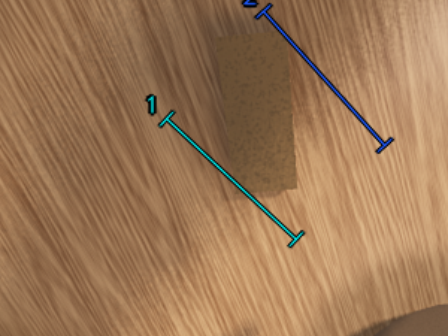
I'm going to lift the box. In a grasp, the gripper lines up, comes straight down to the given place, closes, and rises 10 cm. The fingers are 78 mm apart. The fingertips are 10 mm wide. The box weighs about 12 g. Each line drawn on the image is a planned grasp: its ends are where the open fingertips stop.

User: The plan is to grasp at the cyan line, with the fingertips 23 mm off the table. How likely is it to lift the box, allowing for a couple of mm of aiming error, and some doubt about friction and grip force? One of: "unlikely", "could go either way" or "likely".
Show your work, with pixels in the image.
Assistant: Open fingertips: (166, 118) and (296, 239)
Way in: clear.
The fingers overlap it by 6 mm from their tips.
They meet a corner or a slope.
That's too steep for friction to hold.
Answer: unlikely
